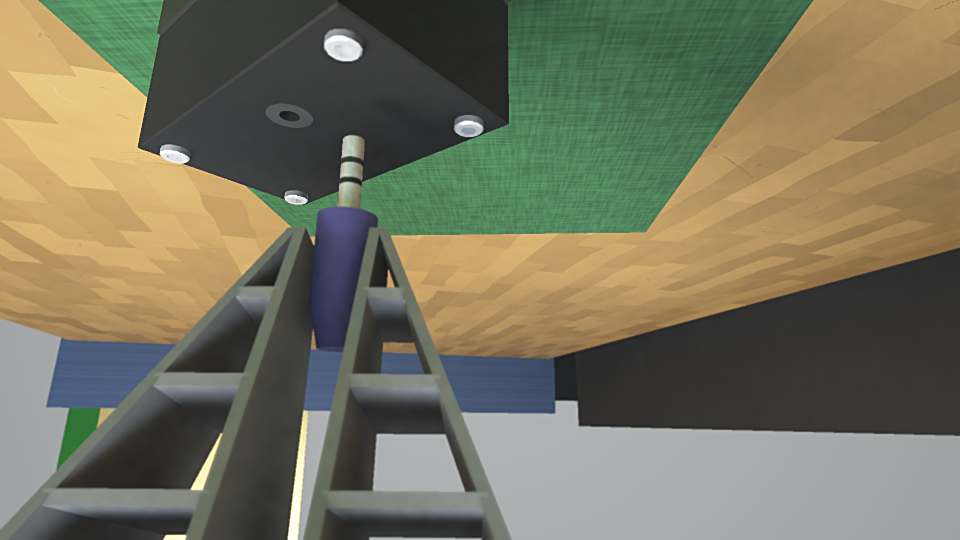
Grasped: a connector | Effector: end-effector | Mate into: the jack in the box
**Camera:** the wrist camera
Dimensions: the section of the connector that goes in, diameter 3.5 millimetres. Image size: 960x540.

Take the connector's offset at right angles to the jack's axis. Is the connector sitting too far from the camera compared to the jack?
No

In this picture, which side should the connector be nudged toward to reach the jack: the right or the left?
It should be nudged toward the left.

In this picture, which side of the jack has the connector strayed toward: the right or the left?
It has strayed toward the right.

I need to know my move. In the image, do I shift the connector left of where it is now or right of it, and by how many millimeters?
Left of it, 11.1 mm
